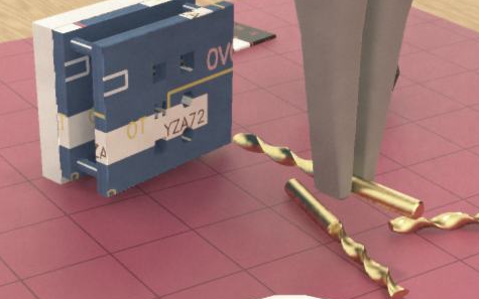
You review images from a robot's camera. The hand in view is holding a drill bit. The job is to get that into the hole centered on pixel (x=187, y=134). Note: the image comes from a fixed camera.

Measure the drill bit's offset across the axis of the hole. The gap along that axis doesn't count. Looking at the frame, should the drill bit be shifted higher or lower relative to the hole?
Lower
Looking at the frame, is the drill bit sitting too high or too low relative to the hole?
Too high
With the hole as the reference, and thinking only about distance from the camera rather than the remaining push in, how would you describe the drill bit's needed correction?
Further from the camera
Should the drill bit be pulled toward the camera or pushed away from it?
pushed
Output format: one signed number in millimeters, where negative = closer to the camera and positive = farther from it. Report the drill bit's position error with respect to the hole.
-5
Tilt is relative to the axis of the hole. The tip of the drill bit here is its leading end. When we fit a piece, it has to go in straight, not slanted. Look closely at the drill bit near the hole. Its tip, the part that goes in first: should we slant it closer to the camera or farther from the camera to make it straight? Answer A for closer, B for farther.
A
